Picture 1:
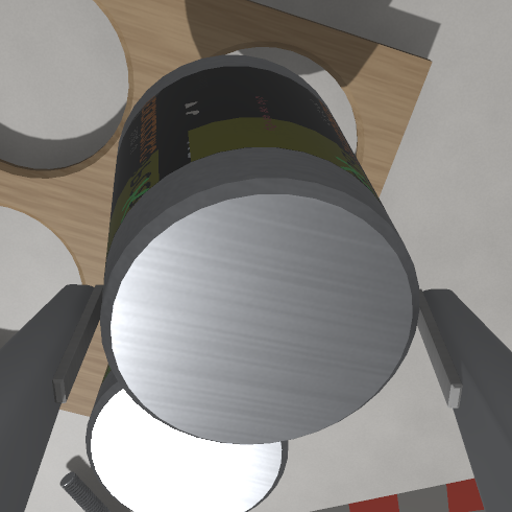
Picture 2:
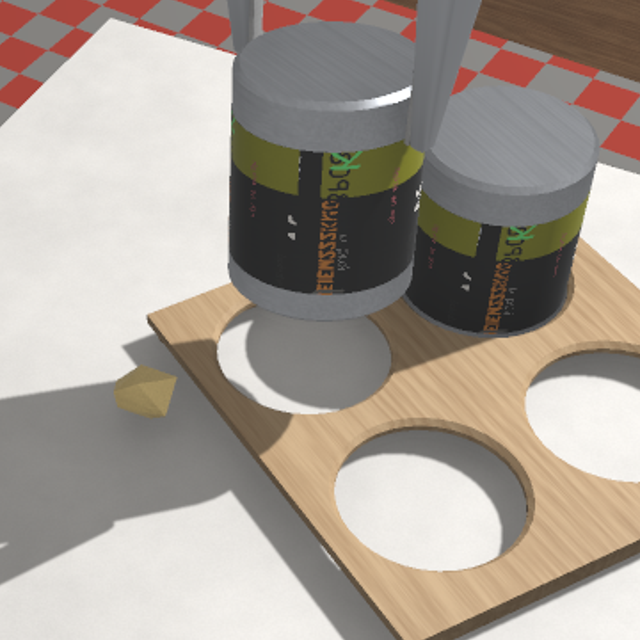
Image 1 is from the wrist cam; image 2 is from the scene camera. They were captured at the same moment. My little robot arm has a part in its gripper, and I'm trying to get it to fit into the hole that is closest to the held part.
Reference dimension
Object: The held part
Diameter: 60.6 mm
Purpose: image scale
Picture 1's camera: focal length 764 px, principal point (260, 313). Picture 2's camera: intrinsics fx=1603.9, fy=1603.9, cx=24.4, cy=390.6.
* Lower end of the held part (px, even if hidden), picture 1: (230, 166)
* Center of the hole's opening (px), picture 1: (263, 147)
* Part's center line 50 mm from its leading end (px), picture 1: (249, 258)
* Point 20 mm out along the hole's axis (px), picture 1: (263, 165)
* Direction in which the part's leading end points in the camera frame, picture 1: [-0.11, -0.56, 0.82]
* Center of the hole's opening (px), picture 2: (304, 346)
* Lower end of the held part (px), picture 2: (318, 273)
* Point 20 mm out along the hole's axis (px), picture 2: (307, 306)
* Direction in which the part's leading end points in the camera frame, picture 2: [0.06, 0.80, 0.60]
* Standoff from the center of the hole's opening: 45.8 mm
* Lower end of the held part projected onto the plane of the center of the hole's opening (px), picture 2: (310, 369)
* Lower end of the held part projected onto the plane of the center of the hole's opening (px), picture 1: (235, 125)
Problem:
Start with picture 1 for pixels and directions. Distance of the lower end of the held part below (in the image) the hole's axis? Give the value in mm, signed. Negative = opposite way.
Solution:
-7.1
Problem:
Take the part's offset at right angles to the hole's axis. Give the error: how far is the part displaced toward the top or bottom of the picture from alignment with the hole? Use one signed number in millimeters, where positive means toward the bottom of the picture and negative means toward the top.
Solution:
-7.1 mm
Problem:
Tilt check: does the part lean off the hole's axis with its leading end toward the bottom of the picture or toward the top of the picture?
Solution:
Up
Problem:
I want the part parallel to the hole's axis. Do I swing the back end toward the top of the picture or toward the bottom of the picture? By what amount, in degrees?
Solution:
Up, 7 degrees
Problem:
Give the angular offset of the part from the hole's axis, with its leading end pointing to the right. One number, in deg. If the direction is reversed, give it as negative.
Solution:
-7
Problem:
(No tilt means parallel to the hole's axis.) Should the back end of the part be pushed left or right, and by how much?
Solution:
Left, 7°
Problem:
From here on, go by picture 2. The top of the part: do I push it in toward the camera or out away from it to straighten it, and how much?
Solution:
In toward the camera, 9 degrees
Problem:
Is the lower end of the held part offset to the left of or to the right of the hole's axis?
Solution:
Right
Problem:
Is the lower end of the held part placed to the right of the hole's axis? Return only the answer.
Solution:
Yes
